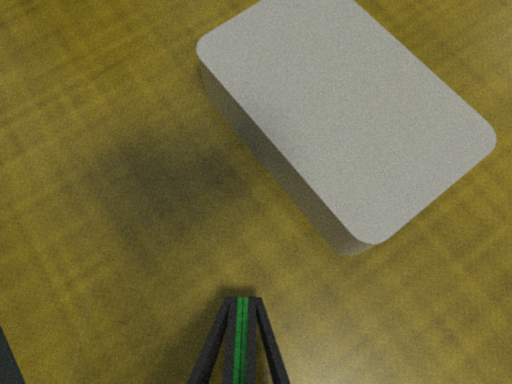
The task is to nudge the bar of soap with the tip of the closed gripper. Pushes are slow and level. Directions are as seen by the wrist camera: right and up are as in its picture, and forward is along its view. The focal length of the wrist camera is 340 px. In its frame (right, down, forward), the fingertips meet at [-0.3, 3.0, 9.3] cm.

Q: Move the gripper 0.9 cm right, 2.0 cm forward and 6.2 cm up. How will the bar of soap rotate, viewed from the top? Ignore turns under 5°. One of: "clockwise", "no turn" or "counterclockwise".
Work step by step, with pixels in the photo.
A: The push goes from [243, 303] to [272, 98].
In the photo, it goes mostly up.
The center of mass is at [330, 111]. Projected to the push's height, it's at [328, 118].
The push's line passes left of the center of mass.
Pushing up, left of the center of mass, turns it clockwise.
Answer: clockwise
